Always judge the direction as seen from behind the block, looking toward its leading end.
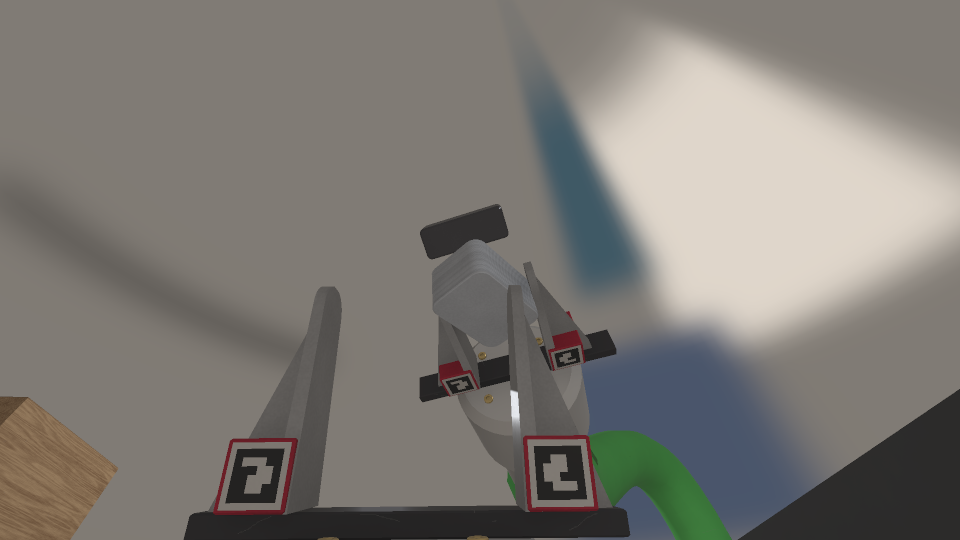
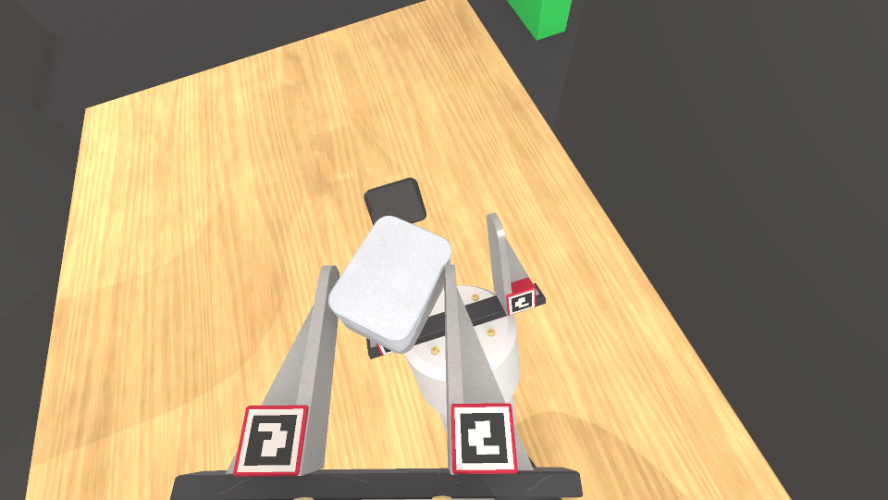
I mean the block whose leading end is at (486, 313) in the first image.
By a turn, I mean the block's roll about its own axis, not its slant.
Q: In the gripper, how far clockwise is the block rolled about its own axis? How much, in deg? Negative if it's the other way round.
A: 27
